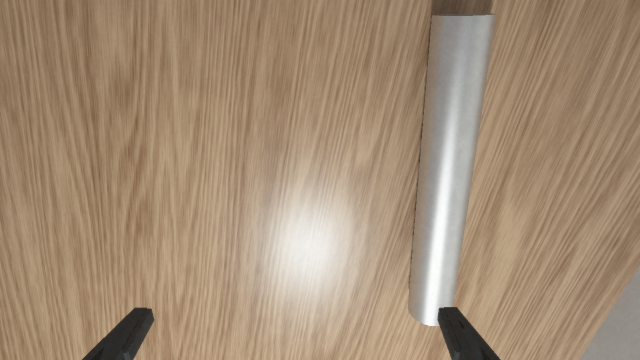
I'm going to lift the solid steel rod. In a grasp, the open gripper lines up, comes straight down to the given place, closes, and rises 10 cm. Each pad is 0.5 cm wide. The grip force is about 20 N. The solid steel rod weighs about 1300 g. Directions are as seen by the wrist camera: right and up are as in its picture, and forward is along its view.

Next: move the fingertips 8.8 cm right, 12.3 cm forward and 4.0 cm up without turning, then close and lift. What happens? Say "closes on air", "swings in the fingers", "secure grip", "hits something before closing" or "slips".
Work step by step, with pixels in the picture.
Open fingertips: (370, 186) and (515, 185)
Their height above the table: 1.3 cm
Way in: clear.
The fingers overlap it by 1.9 cm from their tips.
Width at the pads: 3.2 cm
Once gripped, the pads press on it head-on.
Weight: about 1300 g
Center of mass: (443, 187), 0.1 cm horizontally from the middle of where it's gripped
The pads can hold that.
Answer: secure grip

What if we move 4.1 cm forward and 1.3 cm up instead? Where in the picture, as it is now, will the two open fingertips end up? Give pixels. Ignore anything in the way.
(193, 251) and (408, 250)

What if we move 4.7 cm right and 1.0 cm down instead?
(296, 344) and (581, 343)

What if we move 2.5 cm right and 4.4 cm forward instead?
(251, 279) and (462, 278)

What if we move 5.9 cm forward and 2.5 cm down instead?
(206, 322) and (400, 321)

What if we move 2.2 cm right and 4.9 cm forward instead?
(248, 276) and (453, 275)

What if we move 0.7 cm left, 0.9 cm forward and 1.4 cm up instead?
(146, 265) and (410, 264)

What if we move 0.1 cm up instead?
(153, 309) and (437, 309)

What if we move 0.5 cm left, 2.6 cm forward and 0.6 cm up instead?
(169, 275) and (404, 274)
